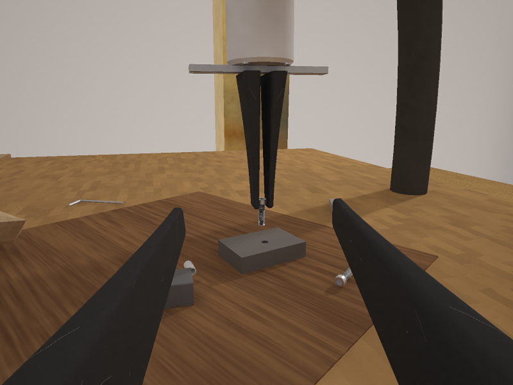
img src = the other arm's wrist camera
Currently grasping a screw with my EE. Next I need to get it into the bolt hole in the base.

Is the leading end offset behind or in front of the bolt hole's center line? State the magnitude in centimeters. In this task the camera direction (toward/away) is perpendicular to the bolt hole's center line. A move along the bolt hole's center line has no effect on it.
Unclear from this view: somewhere between 1.00 cm in front and 0.10 cm behind. I'd look again from closer, or from another side.
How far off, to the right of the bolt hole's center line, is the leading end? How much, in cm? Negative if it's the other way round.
-0.35
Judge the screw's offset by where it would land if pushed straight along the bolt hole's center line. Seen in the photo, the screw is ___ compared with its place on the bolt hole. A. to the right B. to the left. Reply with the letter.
B
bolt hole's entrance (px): x=264, y=241
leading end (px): x=261, y=224
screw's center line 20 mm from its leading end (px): x=261, y=204
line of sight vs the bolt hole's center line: 68°
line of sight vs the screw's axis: 70°
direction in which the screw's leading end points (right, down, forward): [-0.01, 0.97, 0.24]
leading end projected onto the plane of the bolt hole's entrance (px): x=261, y=243
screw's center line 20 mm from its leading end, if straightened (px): x=261, y=204
